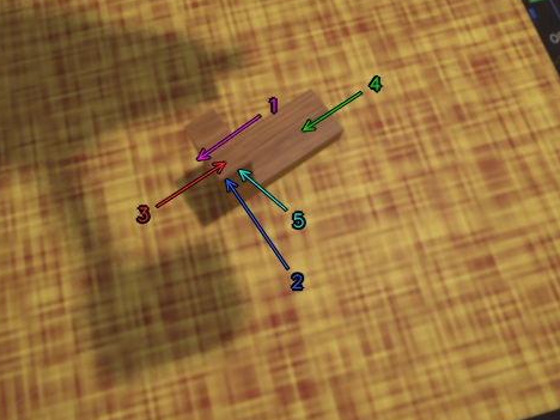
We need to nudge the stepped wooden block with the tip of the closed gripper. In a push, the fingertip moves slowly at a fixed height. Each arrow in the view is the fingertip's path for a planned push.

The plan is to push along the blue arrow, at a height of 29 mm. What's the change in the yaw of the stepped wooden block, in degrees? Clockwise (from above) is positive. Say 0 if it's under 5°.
21

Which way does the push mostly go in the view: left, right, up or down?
up

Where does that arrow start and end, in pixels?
From (287, 268) to (227, 180)
